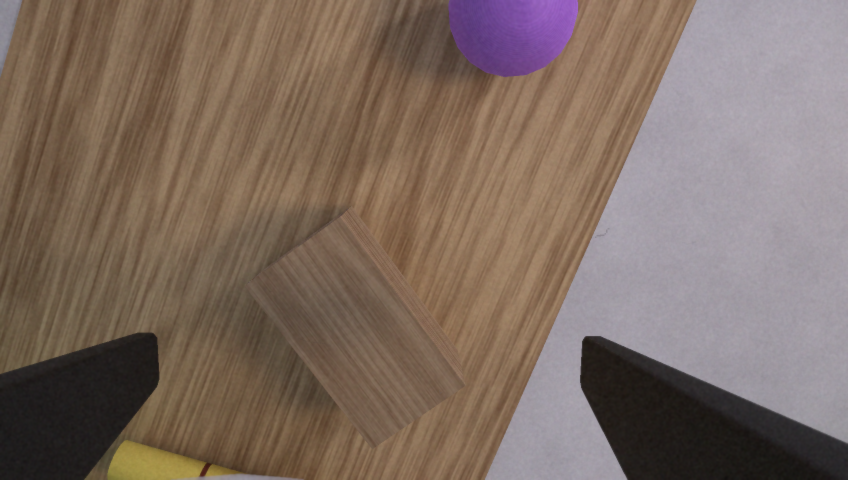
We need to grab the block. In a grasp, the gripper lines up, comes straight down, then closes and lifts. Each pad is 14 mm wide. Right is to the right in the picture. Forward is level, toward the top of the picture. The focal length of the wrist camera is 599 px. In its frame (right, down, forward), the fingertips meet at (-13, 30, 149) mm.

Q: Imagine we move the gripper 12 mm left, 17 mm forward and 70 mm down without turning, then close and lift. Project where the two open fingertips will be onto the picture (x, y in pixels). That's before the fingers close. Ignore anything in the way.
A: (203, 245) and (496, 248)

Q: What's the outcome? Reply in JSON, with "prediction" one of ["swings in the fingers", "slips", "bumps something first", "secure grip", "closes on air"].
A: {"prediction": "slips"}
